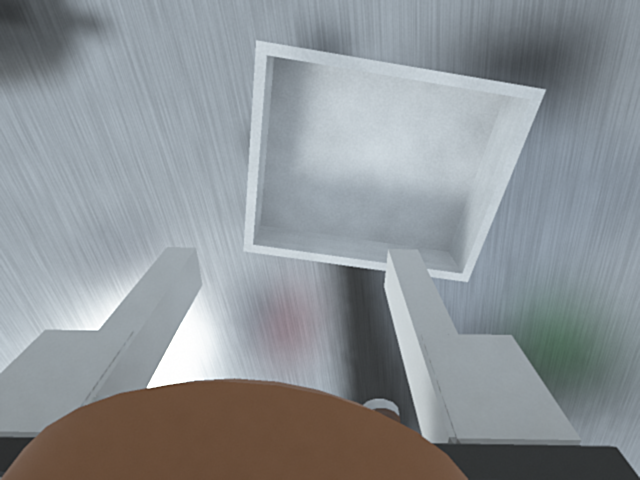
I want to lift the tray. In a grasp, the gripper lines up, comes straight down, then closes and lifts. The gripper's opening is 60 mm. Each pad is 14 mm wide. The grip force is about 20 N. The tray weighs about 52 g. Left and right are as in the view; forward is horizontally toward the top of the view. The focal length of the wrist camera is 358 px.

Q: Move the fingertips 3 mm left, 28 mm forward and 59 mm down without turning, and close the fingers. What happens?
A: It's held firmly, and lifts cleanly.

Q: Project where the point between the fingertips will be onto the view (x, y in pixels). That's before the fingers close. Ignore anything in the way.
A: (294, 140)
